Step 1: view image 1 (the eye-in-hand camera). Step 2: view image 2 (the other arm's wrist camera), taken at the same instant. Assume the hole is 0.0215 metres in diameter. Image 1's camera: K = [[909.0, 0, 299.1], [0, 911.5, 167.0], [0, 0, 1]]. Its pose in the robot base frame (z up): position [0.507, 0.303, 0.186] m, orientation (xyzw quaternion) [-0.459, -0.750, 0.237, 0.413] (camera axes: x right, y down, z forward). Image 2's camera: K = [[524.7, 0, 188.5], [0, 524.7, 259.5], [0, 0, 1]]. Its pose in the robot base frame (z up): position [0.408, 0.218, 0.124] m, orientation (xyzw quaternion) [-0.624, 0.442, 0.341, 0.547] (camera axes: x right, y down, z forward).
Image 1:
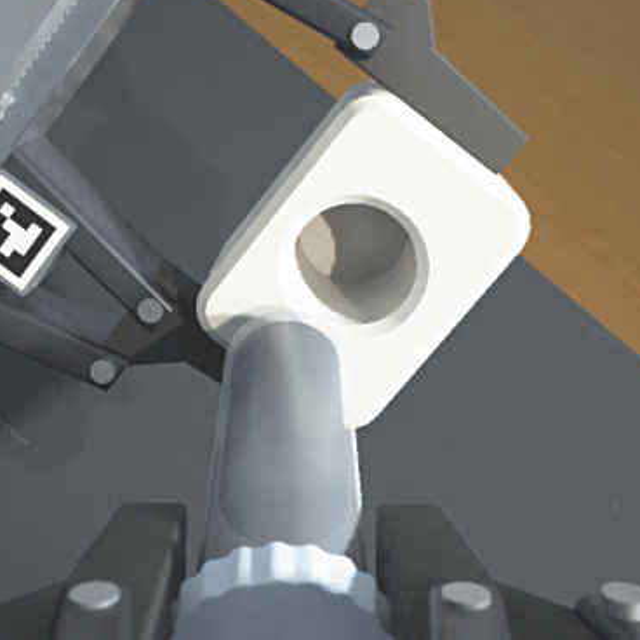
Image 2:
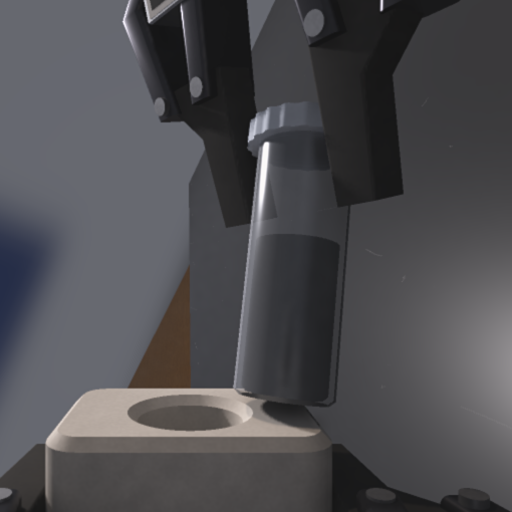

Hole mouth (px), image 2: (190, 410)

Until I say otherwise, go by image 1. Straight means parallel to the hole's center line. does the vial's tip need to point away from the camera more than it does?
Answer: yes

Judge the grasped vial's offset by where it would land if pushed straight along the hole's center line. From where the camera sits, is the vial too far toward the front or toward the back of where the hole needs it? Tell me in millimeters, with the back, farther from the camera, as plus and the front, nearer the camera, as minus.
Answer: +17 mm
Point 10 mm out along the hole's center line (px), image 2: (190, 361)
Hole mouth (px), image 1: (353, 268)

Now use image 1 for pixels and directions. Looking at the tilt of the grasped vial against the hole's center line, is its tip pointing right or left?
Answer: Left

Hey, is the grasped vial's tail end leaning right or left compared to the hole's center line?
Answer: Right
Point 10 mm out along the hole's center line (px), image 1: (353, 286)

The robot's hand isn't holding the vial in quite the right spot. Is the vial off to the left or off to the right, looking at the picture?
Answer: It's off to the left.

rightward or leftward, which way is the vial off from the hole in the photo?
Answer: leftward
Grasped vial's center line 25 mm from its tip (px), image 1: (284, 459)
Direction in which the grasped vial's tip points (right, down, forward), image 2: [-0.12, 0.98, -0.17]
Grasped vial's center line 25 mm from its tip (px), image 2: (294, 279)
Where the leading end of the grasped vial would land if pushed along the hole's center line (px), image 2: (283, 409)
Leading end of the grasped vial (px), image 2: (283, 399)
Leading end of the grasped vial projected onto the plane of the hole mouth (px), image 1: (288, 355)
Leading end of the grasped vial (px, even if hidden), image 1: (287, 360)

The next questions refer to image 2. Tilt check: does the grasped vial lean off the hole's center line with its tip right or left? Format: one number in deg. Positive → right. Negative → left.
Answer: -6
